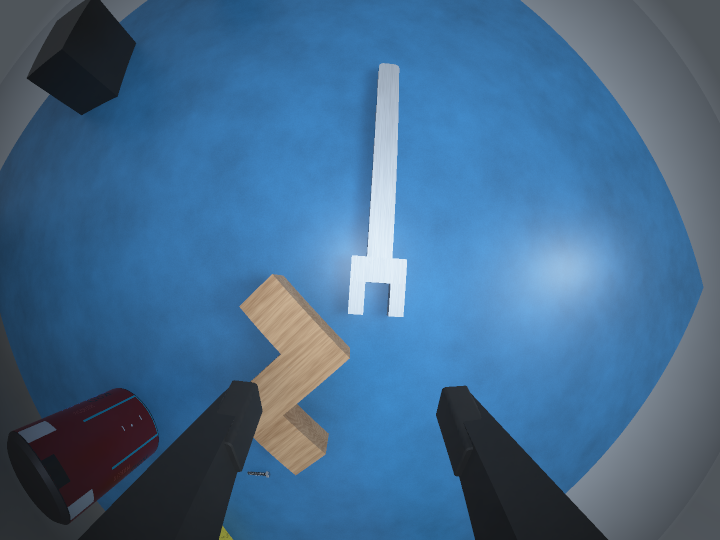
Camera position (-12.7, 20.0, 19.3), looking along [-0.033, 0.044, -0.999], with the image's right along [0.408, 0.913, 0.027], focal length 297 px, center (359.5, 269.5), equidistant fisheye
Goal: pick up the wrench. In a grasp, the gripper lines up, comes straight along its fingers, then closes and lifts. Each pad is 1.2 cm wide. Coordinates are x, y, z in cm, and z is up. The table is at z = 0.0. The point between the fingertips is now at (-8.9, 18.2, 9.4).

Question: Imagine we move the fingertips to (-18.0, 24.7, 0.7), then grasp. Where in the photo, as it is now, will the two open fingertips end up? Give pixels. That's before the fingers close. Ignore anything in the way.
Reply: (335, 179) and (430, 184)

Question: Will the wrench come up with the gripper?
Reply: Yes.

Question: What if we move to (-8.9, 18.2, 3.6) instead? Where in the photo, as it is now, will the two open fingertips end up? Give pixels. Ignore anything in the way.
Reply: (291, 359) and (408, 362)

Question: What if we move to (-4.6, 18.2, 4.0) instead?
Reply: (324, 428) and (437, 426)

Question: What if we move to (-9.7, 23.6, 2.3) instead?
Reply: (375, 305) and (479, 306)

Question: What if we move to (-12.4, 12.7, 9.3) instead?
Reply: (124, 355) and (257, 376)

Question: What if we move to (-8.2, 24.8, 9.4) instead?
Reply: (440, 344) and (577, 335)

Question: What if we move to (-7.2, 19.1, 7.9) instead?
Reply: (308, 412) and (460, 410)

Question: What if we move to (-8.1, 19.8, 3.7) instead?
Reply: (323, 362) and (440, 362)

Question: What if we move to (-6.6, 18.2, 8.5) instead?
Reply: (293, 438) and (450, 437)
